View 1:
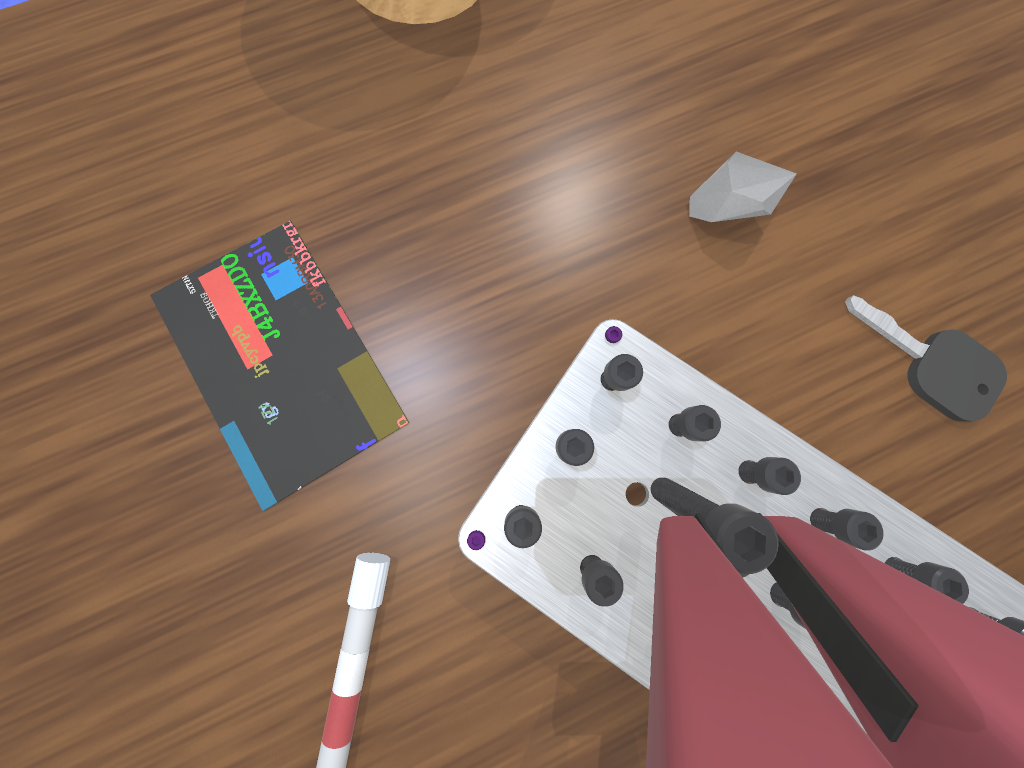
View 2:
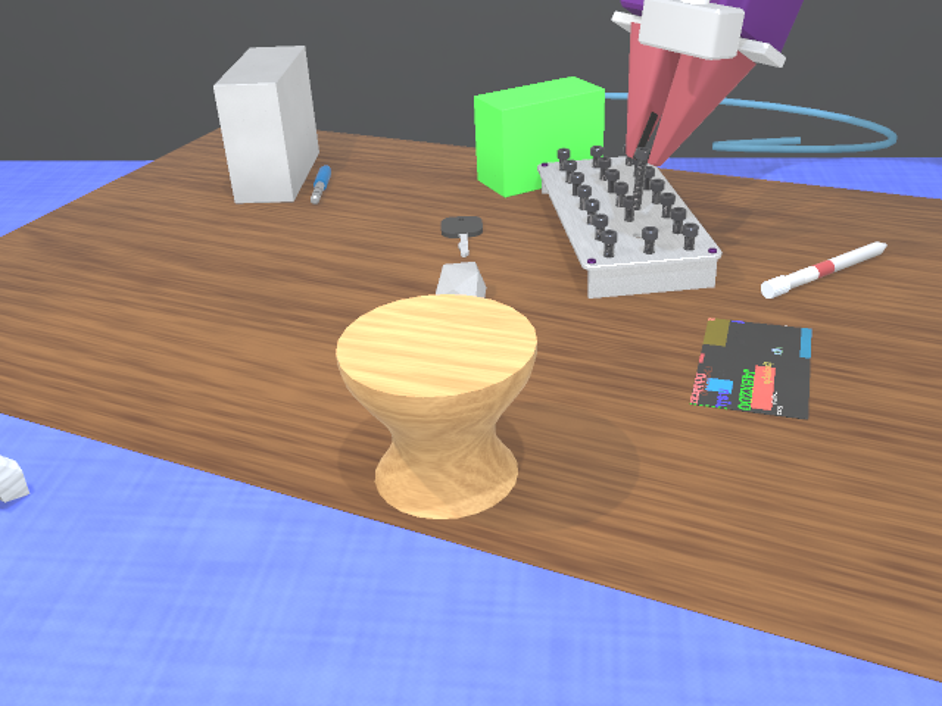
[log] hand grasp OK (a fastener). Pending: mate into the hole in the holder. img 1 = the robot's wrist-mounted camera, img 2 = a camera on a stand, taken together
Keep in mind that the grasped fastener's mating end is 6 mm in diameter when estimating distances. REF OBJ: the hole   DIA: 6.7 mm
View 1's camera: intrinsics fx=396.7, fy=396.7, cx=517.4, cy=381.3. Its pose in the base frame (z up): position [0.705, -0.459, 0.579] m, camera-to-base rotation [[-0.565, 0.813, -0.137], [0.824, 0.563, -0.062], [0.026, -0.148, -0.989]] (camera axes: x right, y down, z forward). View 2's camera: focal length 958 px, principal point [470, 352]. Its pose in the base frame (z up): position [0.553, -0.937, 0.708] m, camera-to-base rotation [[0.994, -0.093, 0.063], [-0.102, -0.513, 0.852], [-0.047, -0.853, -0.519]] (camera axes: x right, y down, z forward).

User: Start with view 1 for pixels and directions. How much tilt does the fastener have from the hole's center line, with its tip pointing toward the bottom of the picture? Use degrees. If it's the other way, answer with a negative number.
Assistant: -6
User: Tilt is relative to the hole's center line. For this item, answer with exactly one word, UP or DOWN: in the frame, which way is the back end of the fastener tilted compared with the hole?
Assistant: DOWN
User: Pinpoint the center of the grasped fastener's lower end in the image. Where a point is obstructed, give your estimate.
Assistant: [662, 489]
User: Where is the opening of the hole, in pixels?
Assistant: [637, 494]
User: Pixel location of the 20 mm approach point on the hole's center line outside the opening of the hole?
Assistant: [665, 505]
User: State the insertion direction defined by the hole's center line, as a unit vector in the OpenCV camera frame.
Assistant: [-0.03, 0.15, 0.99]
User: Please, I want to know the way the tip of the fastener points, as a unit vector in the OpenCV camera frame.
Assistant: [0.00, 0.04, 1.00]
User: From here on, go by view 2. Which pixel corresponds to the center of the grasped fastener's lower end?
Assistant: [635, 208]
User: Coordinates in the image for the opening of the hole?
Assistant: [638, 235]
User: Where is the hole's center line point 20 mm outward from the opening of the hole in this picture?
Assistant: [640, 204]
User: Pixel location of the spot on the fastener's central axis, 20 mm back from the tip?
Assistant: [640, 175]
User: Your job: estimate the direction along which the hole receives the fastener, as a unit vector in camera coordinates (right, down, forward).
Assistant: [0.05, 0.85, 0.52]
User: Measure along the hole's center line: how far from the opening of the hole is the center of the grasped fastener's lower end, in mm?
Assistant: 18.2 mm
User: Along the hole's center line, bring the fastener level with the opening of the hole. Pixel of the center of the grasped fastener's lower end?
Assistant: [634, 236]
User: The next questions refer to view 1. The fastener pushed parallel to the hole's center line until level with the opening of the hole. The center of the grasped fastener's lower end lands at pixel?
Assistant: [637, 481]
